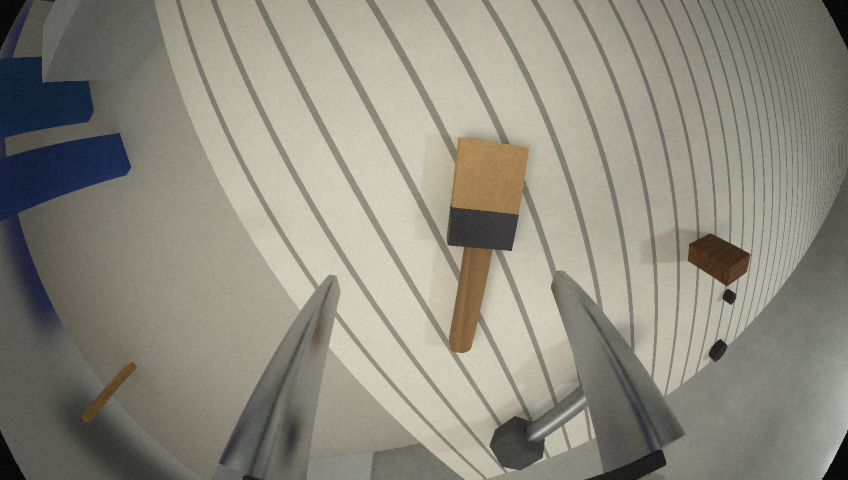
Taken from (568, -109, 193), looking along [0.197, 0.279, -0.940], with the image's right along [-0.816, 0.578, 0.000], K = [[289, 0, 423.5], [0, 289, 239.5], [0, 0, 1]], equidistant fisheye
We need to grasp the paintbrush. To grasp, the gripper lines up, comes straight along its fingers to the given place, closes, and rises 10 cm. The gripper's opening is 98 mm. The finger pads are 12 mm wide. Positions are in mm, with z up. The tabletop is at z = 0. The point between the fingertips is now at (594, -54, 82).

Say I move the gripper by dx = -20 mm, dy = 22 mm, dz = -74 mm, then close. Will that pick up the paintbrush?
Yes

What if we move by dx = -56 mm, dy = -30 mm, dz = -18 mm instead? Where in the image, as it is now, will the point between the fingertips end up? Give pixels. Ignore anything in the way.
(510, 149)

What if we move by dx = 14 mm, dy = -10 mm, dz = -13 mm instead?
(411, 270)
